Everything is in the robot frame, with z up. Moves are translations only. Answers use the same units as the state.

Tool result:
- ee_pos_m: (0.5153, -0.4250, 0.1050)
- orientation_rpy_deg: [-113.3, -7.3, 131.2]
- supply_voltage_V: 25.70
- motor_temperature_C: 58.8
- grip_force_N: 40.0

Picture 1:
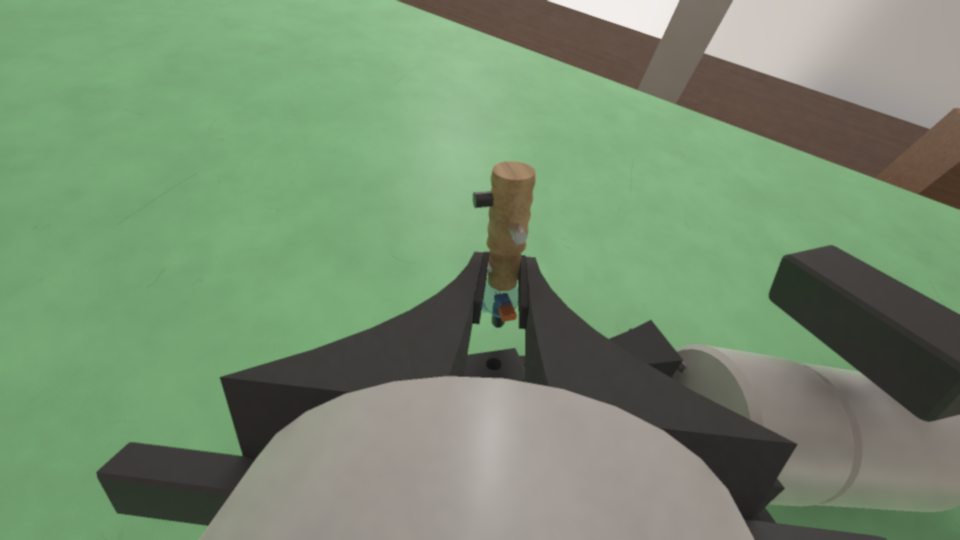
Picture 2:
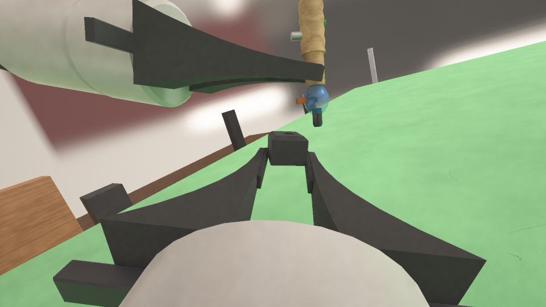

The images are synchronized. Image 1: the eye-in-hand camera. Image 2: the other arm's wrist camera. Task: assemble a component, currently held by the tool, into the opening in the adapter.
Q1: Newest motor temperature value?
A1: 58.8 C
